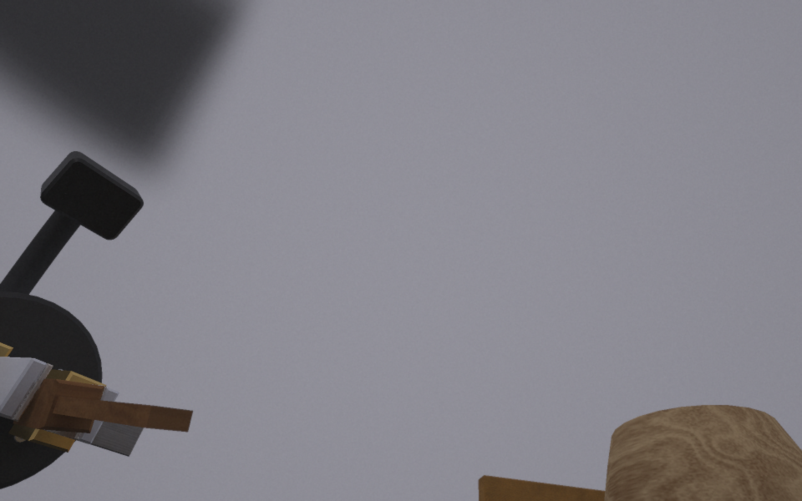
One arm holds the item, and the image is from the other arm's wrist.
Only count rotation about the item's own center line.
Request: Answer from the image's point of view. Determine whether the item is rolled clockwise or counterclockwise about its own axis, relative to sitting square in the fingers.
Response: counterclockwise
